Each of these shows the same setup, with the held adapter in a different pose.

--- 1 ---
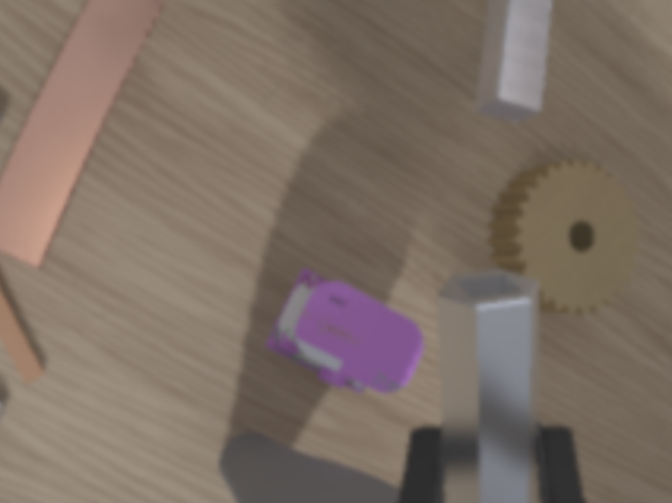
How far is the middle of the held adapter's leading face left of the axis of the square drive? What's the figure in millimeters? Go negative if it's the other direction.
0

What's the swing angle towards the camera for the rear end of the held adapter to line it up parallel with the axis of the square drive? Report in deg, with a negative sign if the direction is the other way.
29

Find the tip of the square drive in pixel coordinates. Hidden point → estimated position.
x=507, y=111

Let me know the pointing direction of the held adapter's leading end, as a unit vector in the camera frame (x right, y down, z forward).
[-0.02, -0.96, -0.28]

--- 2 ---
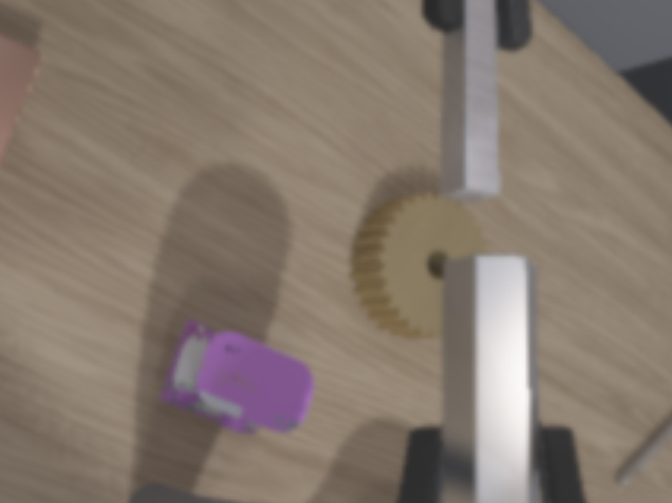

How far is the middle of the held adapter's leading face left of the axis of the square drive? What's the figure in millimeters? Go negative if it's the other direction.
-3

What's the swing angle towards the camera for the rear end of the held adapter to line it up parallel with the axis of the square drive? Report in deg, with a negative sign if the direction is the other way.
0

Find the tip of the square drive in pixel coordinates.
x=469, y=195

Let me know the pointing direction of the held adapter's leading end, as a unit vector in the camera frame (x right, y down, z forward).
[0.00, -0.97, 0.24]

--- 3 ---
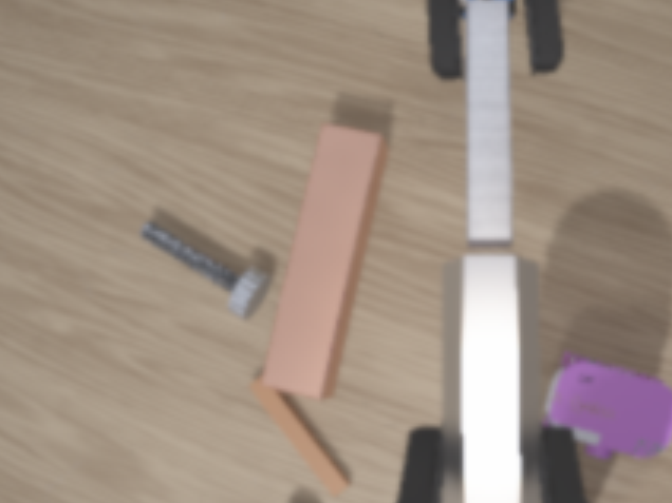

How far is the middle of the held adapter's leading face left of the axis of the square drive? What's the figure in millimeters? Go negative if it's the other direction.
0

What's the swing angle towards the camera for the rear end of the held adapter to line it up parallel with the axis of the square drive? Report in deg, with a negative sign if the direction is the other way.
0

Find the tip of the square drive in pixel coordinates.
x=489, y=244

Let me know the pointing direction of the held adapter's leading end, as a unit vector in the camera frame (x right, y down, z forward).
[0.00, -0.97, 0.24]

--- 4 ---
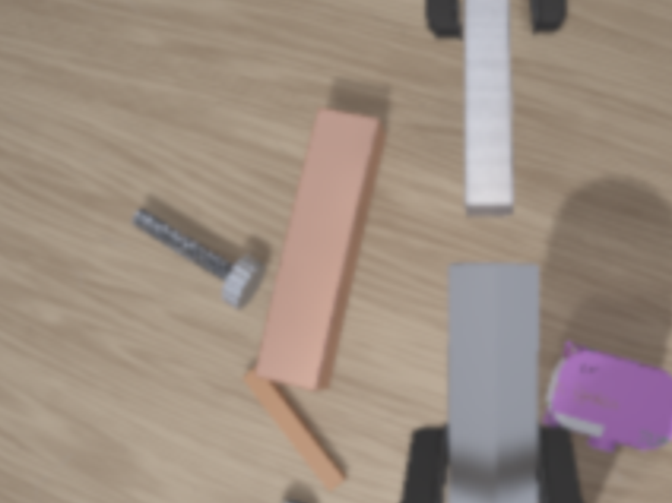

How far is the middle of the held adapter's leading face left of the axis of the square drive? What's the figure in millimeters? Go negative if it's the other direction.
0

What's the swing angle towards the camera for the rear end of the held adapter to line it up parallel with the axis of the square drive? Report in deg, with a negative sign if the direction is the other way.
9

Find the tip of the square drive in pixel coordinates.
x=489, y=210

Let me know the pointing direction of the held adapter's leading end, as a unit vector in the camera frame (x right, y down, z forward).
[0.00, -1.00, 0.08]

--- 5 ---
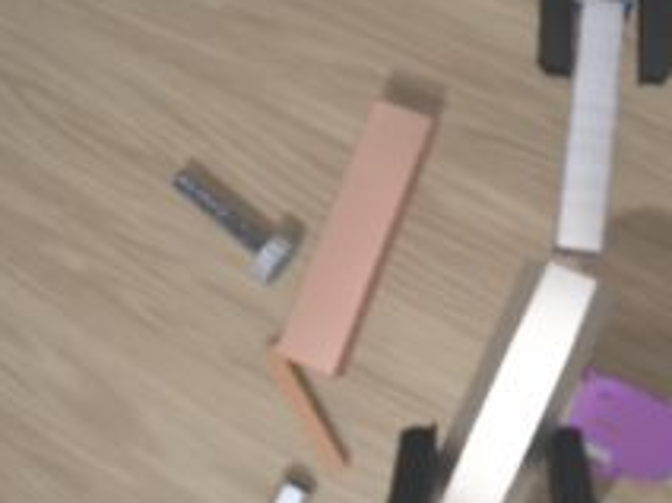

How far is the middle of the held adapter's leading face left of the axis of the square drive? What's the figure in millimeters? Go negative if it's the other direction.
0

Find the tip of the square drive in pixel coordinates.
x=575, y=252

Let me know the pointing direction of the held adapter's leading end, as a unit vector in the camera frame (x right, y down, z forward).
[0.41, -0.89, 0.20]

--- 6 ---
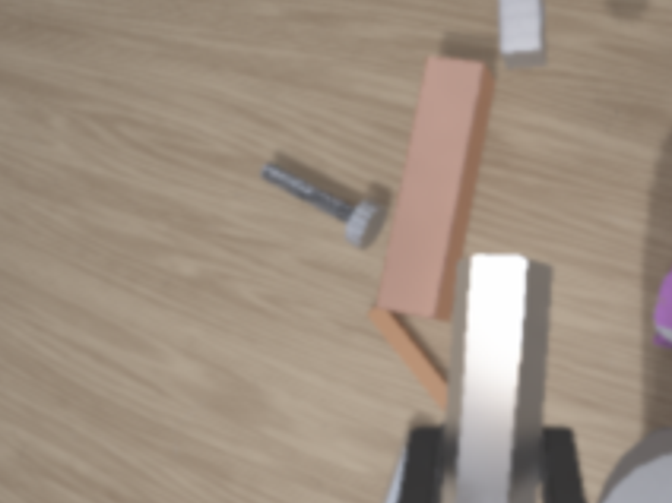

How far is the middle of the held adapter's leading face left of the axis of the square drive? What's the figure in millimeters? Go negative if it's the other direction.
3

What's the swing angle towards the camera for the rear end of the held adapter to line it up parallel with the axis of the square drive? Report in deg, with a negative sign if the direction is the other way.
2

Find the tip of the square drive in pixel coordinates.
x=524, y=59

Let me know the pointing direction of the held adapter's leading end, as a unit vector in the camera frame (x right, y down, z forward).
[0.07, -0.98, 0.20]

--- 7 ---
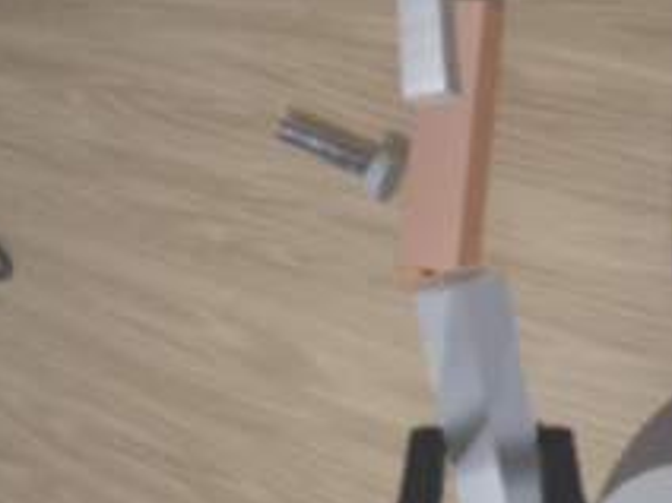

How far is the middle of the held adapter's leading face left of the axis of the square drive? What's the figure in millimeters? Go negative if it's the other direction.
-1

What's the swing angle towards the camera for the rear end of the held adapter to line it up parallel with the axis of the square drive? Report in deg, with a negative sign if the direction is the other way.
13

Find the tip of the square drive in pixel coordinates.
x=432, y=98

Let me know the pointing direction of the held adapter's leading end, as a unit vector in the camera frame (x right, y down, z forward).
[-0.19, -0.97, -0.14]

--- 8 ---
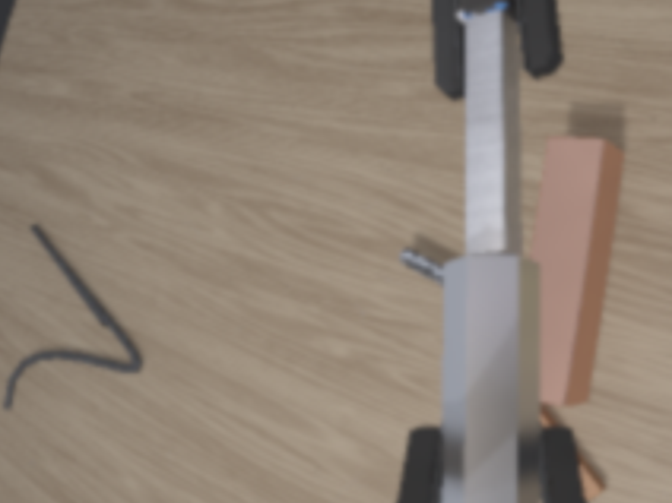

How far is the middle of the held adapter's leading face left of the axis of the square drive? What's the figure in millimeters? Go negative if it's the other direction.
0

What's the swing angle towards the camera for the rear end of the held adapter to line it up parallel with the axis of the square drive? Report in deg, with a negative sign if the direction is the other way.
0

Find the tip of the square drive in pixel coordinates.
x=494, y=256

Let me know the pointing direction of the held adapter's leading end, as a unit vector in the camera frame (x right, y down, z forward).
[0.01, -0.97, 0.25]
